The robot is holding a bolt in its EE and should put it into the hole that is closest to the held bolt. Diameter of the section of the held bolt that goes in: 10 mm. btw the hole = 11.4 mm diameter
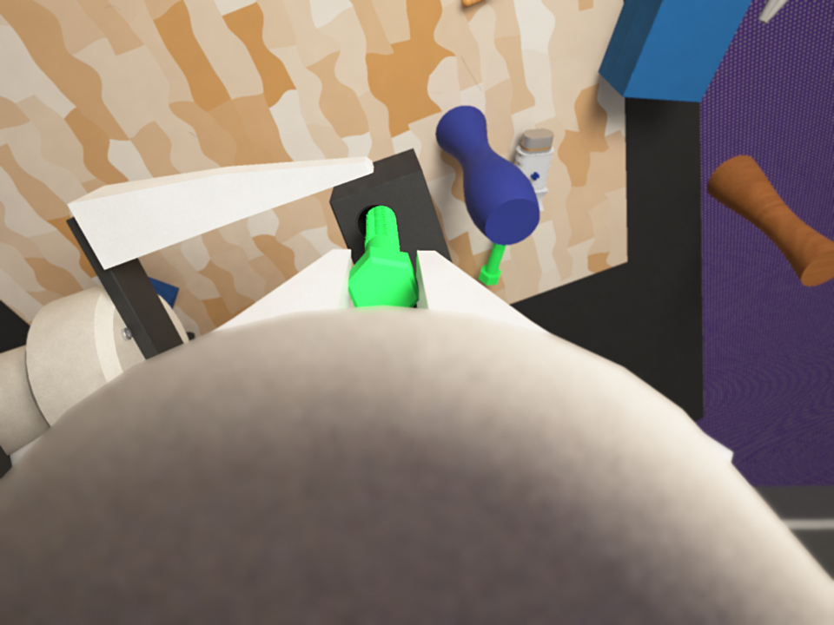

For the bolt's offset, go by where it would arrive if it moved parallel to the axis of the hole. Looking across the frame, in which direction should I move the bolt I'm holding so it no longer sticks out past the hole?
To the left.
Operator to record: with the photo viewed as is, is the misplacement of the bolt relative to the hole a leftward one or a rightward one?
Rightward
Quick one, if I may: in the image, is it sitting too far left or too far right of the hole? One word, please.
right
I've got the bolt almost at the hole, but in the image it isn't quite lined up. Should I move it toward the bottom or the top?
bottom
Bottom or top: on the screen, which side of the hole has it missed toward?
top
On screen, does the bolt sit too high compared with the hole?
Yes
